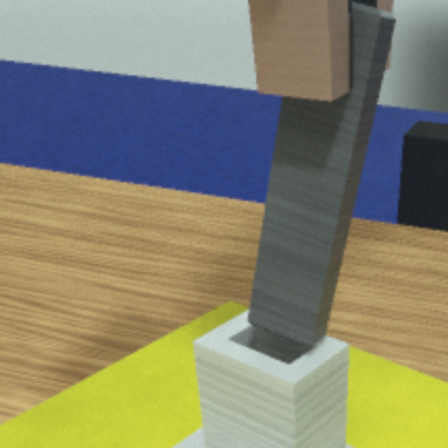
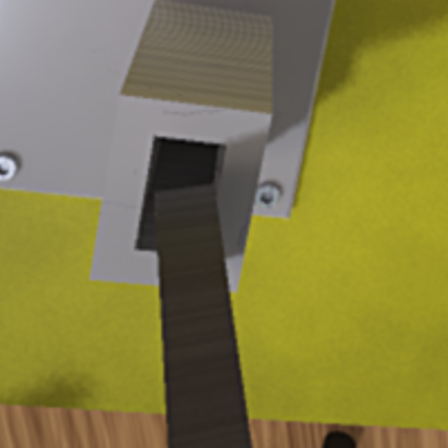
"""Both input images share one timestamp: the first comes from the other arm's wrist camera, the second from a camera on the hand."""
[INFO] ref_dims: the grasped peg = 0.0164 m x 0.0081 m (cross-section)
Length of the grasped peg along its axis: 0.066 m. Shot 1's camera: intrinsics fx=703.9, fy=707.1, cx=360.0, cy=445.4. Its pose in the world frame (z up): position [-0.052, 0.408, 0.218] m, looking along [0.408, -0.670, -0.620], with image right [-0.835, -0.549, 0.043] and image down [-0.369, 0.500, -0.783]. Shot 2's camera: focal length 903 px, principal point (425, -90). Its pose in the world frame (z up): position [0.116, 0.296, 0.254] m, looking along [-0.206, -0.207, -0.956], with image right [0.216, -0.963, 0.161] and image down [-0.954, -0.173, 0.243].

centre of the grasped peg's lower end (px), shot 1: (286, 331)
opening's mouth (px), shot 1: (271, 342)
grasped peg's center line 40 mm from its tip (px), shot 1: (320, 152)
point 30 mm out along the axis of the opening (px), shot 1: (266, 216)
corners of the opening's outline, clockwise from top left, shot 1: (227, 339), (255, 322), (316, 346), (289, 364)
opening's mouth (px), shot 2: (180, 197)
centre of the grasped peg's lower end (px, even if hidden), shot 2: (185, 230)
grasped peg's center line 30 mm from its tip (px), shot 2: (202, 410)
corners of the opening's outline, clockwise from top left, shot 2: (153, 135), (226, 144), (205, 256), (134, 249)
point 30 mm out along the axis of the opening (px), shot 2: (154, 341)
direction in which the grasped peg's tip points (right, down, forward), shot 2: [-0.30, -0.37, 0.88]
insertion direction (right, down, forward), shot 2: [-0.16, -0.24, 0.96]
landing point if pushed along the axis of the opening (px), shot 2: (187, 217)
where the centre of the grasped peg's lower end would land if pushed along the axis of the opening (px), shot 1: (286, 344)
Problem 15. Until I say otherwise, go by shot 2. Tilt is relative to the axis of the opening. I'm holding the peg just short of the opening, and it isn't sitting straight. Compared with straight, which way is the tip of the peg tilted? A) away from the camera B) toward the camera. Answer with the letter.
B
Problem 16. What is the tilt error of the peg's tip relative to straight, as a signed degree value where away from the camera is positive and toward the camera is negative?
-7°
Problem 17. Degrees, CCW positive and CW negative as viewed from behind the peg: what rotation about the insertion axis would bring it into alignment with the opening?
-11°
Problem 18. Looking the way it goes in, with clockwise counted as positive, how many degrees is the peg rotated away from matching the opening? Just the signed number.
-11
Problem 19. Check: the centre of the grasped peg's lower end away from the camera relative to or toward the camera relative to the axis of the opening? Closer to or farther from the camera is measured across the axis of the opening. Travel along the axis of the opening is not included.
away
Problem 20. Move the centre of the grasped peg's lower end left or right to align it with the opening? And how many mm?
left, 1.6 mm
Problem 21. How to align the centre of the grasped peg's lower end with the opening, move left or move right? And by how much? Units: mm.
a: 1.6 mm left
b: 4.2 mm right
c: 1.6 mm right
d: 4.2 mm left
a
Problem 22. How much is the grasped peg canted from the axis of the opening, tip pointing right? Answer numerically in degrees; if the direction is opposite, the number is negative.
-10
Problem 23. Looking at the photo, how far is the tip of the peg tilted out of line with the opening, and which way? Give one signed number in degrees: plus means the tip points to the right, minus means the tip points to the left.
-10°
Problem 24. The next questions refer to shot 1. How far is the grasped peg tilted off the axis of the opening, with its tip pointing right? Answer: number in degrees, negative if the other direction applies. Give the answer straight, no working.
-11
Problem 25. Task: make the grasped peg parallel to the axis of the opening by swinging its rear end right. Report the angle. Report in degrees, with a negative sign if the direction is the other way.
-11
